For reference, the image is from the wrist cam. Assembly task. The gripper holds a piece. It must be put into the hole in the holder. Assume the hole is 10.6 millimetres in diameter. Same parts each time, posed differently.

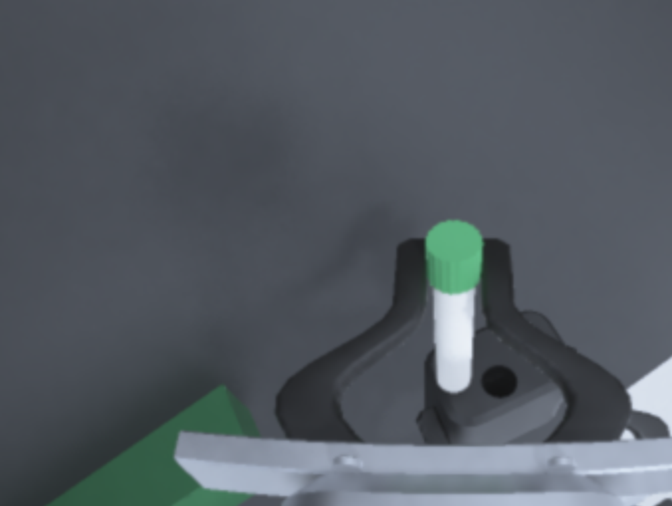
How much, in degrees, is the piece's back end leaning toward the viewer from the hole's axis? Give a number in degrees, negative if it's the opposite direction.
-3
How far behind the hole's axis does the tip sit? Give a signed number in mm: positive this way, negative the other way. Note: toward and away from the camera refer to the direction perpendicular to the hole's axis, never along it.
-2.7
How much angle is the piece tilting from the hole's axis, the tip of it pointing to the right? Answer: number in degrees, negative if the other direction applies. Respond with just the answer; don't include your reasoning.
3

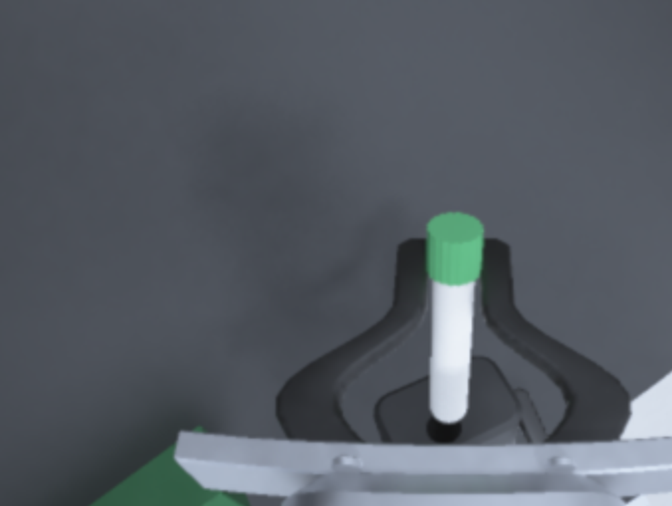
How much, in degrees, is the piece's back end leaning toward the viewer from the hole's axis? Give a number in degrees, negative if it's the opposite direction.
-16
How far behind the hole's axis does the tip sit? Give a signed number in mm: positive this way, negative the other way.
-2.1
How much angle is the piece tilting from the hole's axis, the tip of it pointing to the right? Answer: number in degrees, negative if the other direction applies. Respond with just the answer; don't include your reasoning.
-3
